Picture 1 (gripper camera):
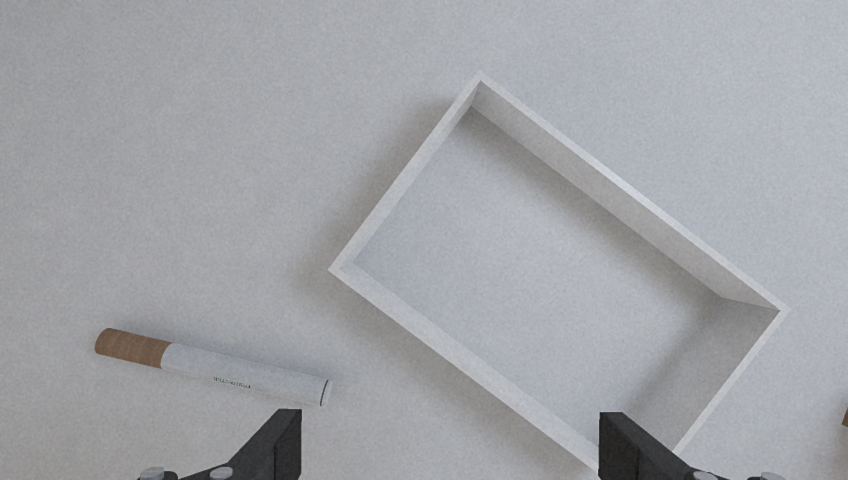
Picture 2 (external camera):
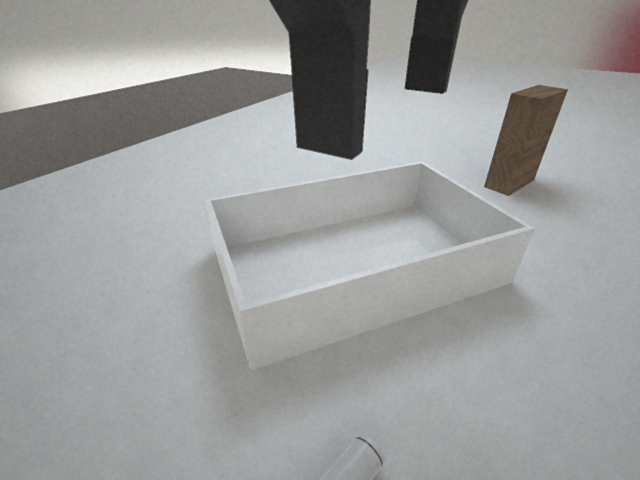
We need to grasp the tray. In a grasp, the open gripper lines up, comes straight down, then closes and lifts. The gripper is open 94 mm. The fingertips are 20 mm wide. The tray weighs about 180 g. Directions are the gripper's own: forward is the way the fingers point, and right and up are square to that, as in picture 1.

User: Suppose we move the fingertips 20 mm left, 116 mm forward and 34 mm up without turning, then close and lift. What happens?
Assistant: It's held firmly, and lifts cleanly.

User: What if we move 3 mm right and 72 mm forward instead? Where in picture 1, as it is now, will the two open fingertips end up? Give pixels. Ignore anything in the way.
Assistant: (349, 370) and (546, 372)
